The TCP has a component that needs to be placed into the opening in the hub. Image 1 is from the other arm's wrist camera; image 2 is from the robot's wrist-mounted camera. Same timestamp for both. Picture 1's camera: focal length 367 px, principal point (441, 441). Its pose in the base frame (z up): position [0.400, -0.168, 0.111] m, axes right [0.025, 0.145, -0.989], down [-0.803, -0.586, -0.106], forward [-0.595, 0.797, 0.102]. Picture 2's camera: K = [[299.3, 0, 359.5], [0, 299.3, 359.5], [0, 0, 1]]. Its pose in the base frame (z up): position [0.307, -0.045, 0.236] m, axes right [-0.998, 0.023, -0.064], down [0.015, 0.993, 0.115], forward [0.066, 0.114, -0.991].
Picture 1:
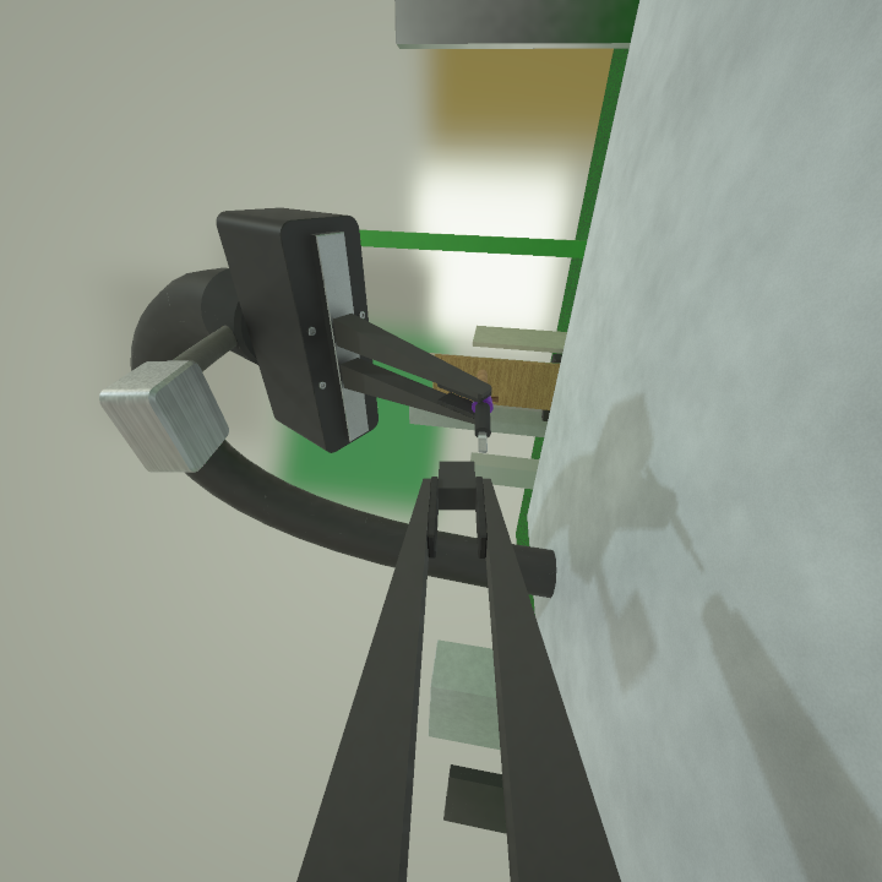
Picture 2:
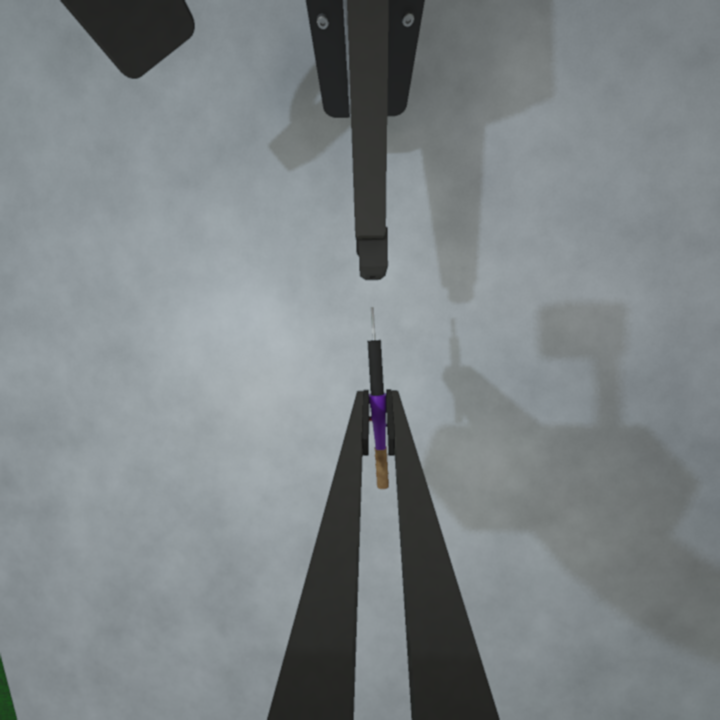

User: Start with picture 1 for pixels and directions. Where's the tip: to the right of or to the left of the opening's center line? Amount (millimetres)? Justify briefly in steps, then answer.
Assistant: Tip at (482, 451), opening at (456, 467)
Gap along the axis ≈ 9.6 mm
Pushed straight in, it lands at (484, 467)
Its miss has a component of 28.0 px to the right
Scale that way ≈ 2.66 px/mm
Offset = 28.0 / 2.66 = 10.5 mm
Answer: Right, 10.5 mm

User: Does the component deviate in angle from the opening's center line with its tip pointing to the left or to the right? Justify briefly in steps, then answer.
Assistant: Tip at (482, 451)
50 mm back along its center line: (482, 394)
If it were straight, that would be at (476, 390)
The difference has a component of 5.4 px to the right
At about 1.98 px/mm, that's 5.4 / 1.98 = 2.7 mm
Its tail end leans asin(2.7 / 50) = 3° that way, so its tip points to the left
Answer: Left

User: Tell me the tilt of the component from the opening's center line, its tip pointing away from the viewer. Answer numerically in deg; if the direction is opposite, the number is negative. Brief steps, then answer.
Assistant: Tip at (482, 451)
50 mm back along its center line: (482, 394)
If it were straight, that would be at (476, 390)
The difference has a component of 4.4 px away from the viewer
At about 1.73 px/mm, that's 4.4 / 1.73 = 2.5 mm
Its tail end leans asin(2.5 / 50) = 3° that way, so its tip points toward the viewer
Answer: -3
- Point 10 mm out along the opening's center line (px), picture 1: (456, 451)
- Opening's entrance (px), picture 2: (372, 277)
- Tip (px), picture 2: (372, 307)
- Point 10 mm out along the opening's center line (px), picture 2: (372, 303)
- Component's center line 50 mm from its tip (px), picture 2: (379, 425)
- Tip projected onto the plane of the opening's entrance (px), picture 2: (371, 284)
